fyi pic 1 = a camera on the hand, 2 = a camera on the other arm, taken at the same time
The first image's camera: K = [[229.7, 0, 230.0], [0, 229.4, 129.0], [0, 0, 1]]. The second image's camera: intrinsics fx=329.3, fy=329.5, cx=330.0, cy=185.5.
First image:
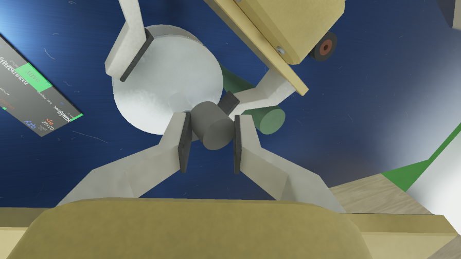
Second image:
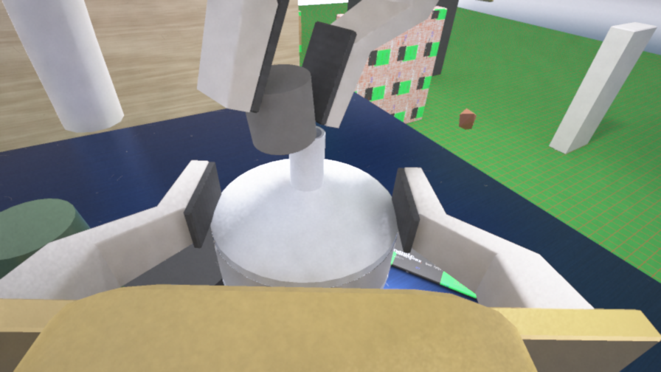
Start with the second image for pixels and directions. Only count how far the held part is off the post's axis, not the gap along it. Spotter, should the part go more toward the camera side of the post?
No
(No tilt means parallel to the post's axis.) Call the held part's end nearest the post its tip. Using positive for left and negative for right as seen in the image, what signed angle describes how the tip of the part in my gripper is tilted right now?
-6°
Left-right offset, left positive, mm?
6 mm
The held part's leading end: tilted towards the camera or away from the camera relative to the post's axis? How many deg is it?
5 degrees away
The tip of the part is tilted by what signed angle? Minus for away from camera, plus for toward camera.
-5°
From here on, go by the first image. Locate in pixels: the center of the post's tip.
(186, 119)
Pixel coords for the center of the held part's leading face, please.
(203, 116)
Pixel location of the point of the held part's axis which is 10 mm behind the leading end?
(213, 127)
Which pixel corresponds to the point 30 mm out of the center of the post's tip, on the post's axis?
(208, 162)
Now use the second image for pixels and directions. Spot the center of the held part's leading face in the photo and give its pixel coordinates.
(284, 137)
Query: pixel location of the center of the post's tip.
(306, 132)
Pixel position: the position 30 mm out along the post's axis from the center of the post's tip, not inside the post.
(307, 10)
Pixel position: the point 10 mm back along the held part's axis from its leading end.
(278, 101)
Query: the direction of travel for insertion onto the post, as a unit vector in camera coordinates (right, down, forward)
[-0.04, 0.81, 0.58]
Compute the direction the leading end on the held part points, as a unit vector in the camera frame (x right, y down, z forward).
[0.06, 0.75, 0.66]
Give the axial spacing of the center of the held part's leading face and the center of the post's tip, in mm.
1
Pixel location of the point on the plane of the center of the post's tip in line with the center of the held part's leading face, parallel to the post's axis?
(285, 141)
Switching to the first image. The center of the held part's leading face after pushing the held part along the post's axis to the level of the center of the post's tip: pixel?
(202, 114)
